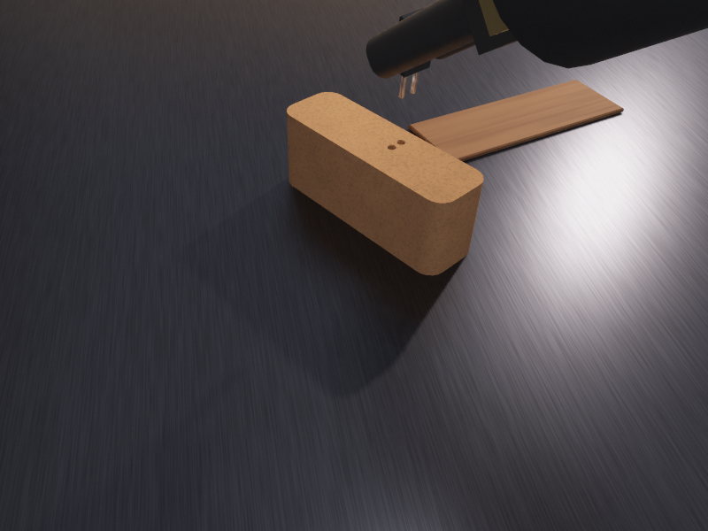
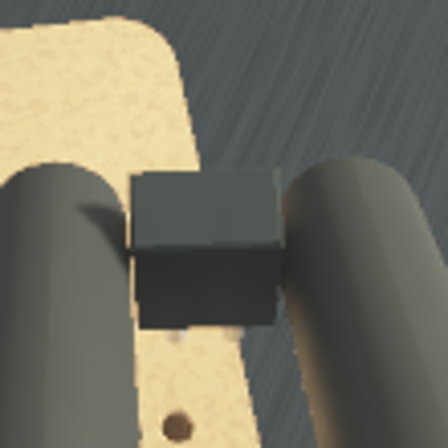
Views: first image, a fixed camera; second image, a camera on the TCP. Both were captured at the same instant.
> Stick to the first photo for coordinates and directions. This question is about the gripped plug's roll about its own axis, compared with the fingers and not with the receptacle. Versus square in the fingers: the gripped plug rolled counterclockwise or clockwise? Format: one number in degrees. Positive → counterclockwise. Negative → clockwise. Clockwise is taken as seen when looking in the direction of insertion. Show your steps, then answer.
Across its leading end, its midline runs from (399, 97) to (414, 91)
Square in the fingers, that would run from (399, 97) to (414, 91)
So it's rolled about 0°
=> 0

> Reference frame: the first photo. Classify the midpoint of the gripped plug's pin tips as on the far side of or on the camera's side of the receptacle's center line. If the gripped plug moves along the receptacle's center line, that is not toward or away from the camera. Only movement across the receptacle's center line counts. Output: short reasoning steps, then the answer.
The first photo: leading end at (407, 94), receptacle at (396, 144)
The second photo: leading end at (204, 331), receptacle at (150, 430)
Let g be the gap along the axis, d the offset away from the first photo's camera, and s the offset to the right in the first photo
s ≈ 2.1 mm
In the first photo it looks 17.7 mm out along the axis: 0.85 g + 0.53 d = 17.7
In the second photo it looks 3.7 mm across the axis (right is positive): 0.55 d + 0.83 s = 3.7
Solving: g = 18.6 mm, d = 3.6 mm
=> Far side

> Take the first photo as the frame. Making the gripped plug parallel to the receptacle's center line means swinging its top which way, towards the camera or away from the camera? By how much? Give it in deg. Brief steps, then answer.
If it were straight, the gripped plug would be seen about 62° from end-on
It's seen about 53° from end-on
Its top leans 62 - 53 = 9° towards the camera, so its leading end points away from the camera
=> Away, 9 degrees

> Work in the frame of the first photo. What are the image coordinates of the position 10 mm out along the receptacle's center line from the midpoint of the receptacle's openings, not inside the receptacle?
(398, 120)

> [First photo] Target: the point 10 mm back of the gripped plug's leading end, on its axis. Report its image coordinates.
(410, 70)

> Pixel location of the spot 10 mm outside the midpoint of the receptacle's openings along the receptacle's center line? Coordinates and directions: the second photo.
(155, 386)

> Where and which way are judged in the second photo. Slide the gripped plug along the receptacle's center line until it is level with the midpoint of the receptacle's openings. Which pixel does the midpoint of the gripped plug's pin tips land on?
(190, 418)

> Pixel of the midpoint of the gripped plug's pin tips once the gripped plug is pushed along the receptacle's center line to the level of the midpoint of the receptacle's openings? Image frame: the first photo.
(402, 140)
